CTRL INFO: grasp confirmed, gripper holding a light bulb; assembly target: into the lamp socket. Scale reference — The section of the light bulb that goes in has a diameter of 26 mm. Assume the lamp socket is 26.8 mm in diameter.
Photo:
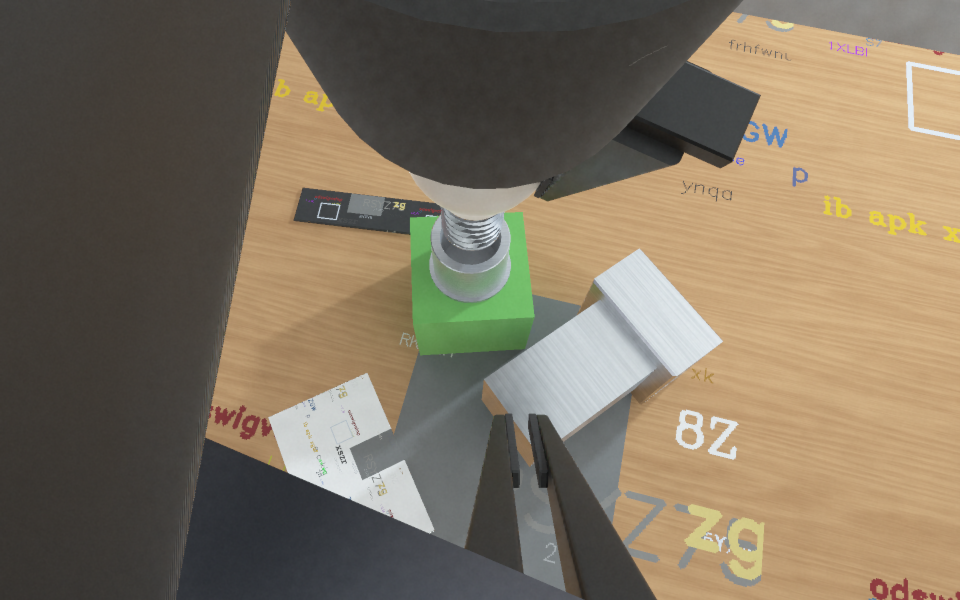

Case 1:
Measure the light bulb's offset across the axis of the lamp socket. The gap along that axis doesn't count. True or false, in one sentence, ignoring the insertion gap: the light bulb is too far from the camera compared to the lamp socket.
True, it is too far from the camera.
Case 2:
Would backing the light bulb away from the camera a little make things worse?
Yes
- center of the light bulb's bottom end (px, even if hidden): (471, 225)
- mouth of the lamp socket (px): (470, 237)
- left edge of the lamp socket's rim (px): (439, 236)
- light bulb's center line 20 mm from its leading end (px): (473, 199)
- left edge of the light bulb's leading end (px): (443, 224)
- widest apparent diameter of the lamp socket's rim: 61 px
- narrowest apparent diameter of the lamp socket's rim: 54 px
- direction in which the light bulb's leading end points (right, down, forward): [-0.04, 0.40, 0.92]
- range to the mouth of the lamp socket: 26.2 cm
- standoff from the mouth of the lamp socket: 8.2 mm
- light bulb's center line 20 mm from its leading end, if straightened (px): (472, 200)
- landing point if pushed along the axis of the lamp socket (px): (471, 234)
